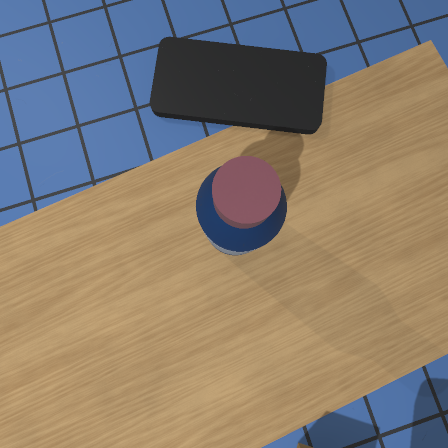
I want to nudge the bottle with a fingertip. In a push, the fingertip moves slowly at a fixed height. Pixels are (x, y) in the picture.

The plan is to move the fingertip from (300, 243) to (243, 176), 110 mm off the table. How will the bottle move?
It starts to tip over.
